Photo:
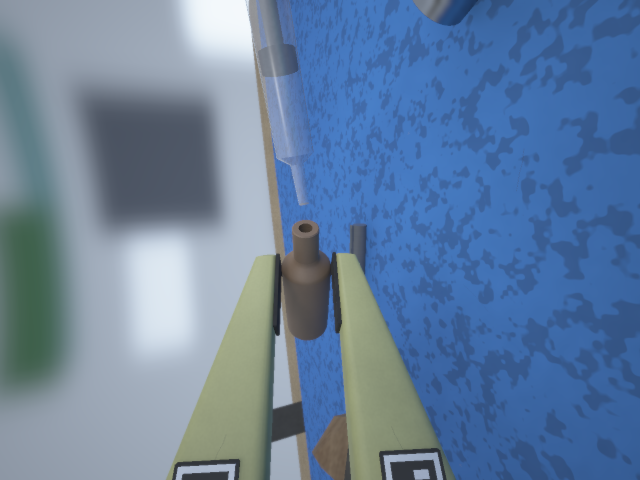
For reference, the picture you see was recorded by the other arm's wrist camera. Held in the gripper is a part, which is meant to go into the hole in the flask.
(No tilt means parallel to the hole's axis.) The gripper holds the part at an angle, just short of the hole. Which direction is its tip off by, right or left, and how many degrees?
Right, 9 degrees
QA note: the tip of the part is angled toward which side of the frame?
Right
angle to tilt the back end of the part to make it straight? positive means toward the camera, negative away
+25°
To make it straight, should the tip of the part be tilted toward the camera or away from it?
The tip should be tilted 25° away from the camera.
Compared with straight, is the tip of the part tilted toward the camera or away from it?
The tip is tilted 25° toward the camera.
